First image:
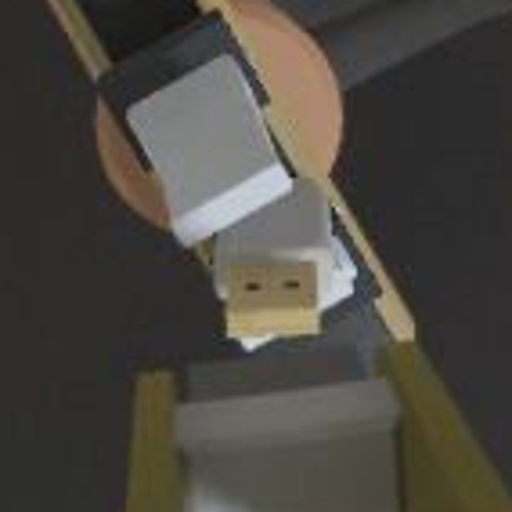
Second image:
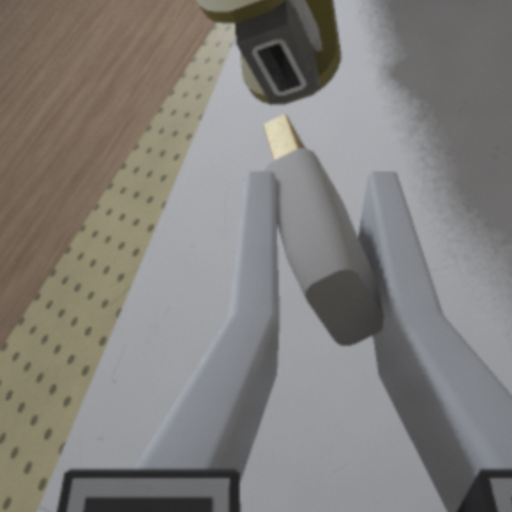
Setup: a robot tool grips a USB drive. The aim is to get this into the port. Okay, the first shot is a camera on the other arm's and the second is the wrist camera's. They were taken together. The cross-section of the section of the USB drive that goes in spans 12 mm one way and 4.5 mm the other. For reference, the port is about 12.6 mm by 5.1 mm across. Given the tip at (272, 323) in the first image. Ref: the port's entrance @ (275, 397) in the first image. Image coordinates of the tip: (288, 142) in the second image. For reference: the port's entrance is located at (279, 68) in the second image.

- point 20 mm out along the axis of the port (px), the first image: (262, 334)
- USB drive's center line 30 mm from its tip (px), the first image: (275, 215)
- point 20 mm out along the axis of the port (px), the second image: (287, 141)
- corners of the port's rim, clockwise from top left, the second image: (256, 50), (279, 42), (302, 85), (279, 92)
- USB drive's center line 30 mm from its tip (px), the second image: (335, 277)
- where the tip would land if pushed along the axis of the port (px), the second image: (279, 62)
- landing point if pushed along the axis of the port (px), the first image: (288, 390)
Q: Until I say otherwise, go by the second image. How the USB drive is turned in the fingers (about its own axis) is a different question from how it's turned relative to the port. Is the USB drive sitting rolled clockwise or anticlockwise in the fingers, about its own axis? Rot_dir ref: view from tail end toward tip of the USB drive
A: anticlockwise
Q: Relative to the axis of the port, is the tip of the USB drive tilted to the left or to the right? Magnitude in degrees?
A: left, 8.5°
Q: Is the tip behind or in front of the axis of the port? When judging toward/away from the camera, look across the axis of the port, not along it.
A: in front
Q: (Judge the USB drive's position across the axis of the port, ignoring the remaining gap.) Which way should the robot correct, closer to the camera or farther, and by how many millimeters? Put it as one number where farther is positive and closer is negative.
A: +2 mm
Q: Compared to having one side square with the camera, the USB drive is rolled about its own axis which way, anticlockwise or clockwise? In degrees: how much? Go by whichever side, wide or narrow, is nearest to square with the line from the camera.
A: anticlockwise, 9.5°
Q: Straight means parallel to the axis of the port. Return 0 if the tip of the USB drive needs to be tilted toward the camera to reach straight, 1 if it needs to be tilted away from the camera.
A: 0
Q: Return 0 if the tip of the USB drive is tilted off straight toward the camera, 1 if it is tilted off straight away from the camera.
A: 1
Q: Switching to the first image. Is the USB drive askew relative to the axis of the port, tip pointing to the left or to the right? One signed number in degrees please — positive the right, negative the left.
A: -7.6
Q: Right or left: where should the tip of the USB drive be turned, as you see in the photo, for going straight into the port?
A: right
